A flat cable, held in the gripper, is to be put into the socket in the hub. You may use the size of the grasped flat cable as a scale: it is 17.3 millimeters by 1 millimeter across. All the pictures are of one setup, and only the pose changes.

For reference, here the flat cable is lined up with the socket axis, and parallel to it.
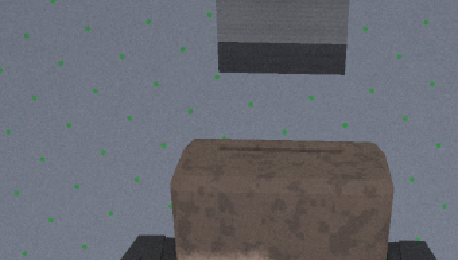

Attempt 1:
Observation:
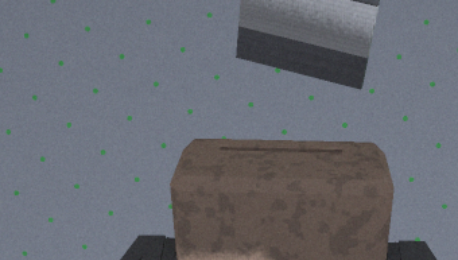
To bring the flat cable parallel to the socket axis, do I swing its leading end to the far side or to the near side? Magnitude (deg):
4.1° to the near side

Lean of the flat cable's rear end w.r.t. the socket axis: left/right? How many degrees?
6.6° right

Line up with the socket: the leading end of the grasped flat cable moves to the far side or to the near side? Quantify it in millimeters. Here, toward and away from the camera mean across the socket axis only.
4.9 mm to the far side

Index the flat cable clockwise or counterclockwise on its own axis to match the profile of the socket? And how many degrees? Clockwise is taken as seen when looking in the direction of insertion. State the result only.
18.5° counterclockwise

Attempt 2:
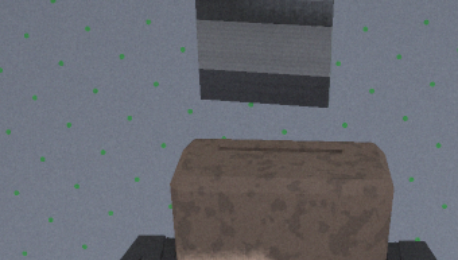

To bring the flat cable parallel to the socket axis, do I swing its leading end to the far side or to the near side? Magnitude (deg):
0.0°

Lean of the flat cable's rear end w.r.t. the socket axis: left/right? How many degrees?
0.0°

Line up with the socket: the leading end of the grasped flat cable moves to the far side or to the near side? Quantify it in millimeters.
4.7 mm to the far side

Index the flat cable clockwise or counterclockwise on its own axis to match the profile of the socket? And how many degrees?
8.4° counterclockwise

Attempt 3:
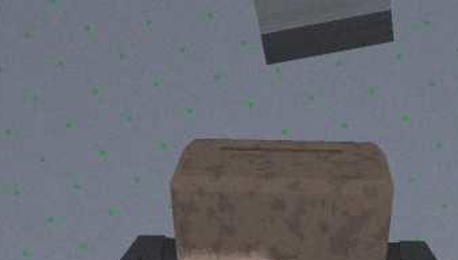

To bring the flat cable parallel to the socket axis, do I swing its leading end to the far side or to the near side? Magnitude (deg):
1.0° to the near side

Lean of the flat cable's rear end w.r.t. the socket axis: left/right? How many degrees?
11.2° left

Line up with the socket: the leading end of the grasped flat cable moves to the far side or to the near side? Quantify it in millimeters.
0.0 mm

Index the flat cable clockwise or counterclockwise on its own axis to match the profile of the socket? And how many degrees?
0.7° clockwise

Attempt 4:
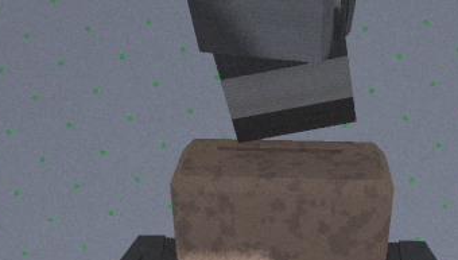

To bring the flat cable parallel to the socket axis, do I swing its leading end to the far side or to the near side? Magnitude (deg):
13.8° to the near side

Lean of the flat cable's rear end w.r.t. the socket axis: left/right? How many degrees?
11.6° left

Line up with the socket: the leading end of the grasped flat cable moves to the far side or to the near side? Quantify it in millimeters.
0.1 mm to the far side

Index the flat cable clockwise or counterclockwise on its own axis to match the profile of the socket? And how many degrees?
1.6° clockwise

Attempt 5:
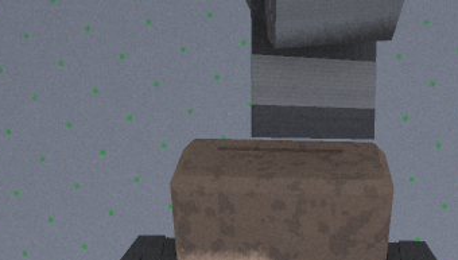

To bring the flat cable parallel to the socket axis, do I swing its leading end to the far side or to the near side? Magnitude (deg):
21.8° to the far side

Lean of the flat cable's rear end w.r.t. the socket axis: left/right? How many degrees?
1.0° left

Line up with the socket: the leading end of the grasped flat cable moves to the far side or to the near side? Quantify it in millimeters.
7.8 mm to the far side

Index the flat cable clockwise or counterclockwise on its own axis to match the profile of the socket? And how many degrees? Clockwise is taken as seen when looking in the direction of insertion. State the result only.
21.0° clockwise

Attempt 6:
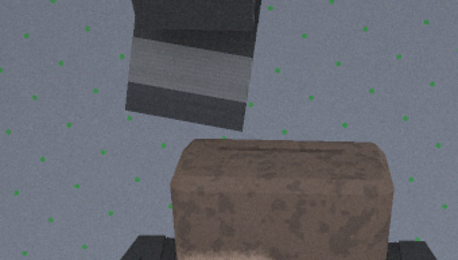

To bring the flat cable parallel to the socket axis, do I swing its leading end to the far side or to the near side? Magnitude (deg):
18.0° to the far side

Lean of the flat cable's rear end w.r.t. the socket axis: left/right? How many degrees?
10.5° right

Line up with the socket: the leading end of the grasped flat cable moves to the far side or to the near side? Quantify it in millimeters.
1.8 mm to the near side

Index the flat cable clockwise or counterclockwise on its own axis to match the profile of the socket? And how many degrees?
8.7° counterclockwise

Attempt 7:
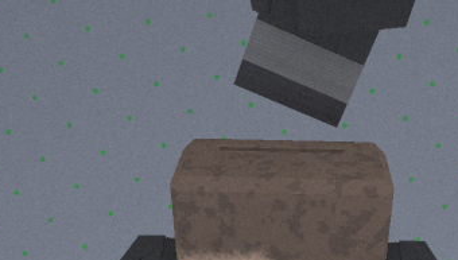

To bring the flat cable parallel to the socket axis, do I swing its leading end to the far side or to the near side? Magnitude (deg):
3.2° to the far side

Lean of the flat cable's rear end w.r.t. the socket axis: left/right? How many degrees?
21.0° right

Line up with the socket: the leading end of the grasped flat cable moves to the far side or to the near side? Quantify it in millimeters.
9.7 mm to the near side

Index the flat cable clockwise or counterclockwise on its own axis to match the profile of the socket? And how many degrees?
2.3° counterclockwise
